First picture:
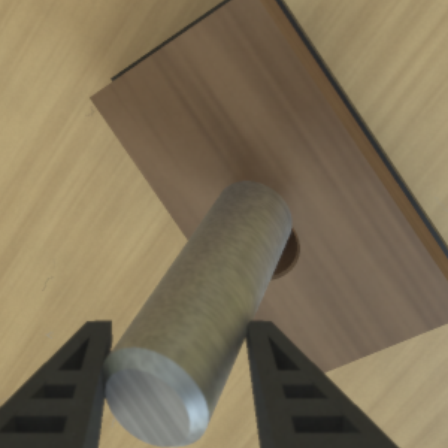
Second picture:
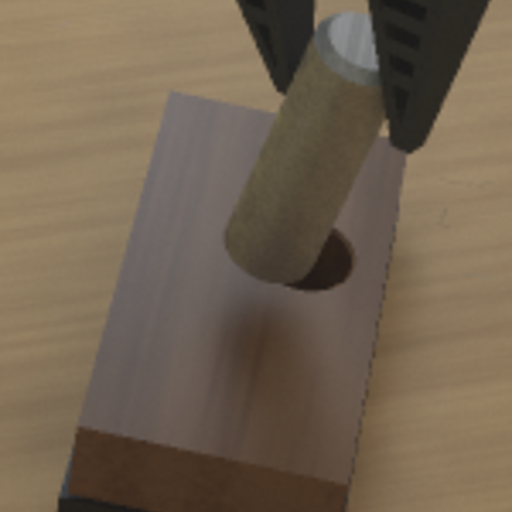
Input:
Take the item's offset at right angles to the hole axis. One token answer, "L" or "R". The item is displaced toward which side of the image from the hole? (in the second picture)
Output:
L
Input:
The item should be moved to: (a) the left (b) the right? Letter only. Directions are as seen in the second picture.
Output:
b
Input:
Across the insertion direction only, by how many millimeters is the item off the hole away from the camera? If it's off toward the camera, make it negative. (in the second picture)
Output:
-11 mm
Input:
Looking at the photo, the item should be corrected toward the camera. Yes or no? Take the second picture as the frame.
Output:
No
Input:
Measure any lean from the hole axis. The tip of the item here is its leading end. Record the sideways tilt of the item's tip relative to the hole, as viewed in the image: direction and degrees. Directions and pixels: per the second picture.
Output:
Left, 10°
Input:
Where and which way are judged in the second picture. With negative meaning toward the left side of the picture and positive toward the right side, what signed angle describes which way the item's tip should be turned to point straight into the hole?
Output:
+10°
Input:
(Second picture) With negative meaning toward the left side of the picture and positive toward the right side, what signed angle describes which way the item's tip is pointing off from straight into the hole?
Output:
-10°
